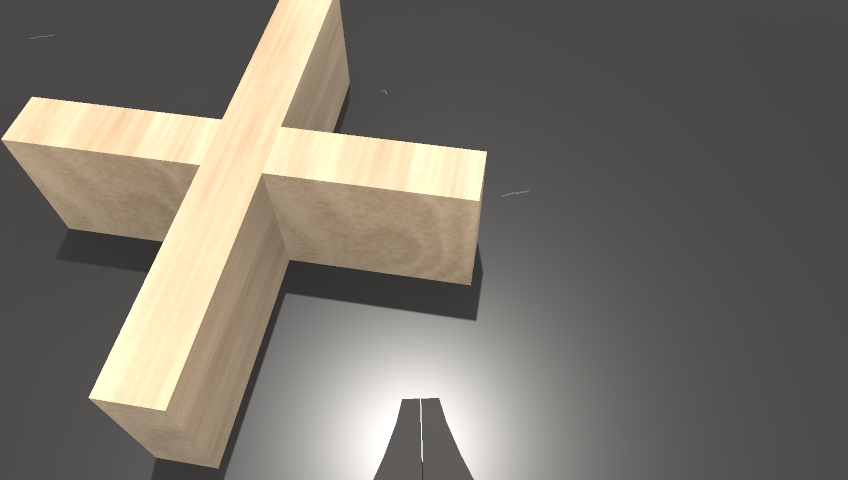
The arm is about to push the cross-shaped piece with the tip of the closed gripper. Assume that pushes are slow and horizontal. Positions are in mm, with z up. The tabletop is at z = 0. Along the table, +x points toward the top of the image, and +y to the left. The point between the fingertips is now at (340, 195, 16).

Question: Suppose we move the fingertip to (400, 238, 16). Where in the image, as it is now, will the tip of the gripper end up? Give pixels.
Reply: (253, 189)

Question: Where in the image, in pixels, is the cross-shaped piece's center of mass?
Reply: (257, 193)

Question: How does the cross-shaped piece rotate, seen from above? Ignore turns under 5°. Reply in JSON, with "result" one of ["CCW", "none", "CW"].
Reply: {"result": "none"}

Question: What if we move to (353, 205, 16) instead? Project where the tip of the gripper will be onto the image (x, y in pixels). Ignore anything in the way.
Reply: (373, 363)
